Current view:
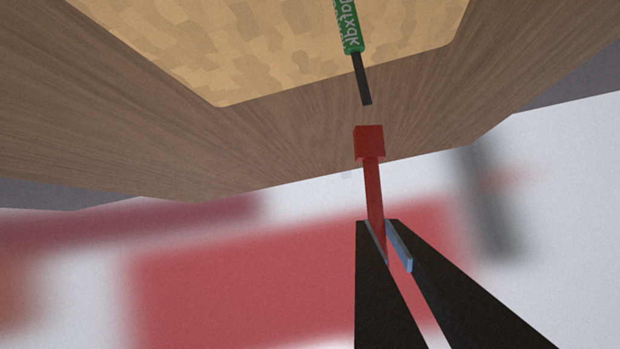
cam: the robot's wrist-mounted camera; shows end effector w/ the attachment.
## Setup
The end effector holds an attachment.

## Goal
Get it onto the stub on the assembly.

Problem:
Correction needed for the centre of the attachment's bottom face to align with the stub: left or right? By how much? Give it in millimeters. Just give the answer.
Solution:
right, 3 mm

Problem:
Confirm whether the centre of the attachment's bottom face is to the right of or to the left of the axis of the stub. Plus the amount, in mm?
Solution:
left, 3 mm

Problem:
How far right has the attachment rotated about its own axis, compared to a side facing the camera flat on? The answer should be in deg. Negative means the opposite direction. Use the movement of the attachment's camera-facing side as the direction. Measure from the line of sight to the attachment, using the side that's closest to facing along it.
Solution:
13

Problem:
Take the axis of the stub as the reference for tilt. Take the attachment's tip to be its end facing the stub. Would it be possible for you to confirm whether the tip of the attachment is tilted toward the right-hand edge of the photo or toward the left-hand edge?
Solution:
It is tilted toward the right-hand edge.

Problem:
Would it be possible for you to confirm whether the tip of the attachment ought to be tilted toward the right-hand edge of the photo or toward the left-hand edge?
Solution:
It ought to be tilted toward the left-hand edge.

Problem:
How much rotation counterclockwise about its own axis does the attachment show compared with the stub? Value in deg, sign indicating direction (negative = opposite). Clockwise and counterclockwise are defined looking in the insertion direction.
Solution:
0

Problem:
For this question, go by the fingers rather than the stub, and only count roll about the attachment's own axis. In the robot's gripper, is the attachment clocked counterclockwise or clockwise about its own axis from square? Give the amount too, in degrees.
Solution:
0°

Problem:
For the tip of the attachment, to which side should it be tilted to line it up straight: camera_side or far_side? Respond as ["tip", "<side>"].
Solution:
["tip", "camera_side"]

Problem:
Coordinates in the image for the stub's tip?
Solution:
(367, 105)

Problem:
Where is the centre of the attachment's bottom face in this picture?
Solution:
(367, 128)

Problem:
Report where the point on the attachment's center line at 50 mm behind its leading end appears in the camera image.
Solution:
(377, 234)

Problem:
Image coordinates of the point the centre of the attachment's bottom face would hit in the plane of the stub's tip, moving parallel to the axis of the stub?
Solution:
(361, 105)

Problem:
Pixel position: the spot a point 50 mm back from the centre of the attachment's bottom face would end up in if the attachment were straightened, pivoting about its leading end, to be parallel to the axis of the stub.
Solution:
(391, 232)

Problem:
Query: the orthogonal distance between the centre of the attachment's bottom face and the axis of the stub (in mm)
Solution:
3 mm
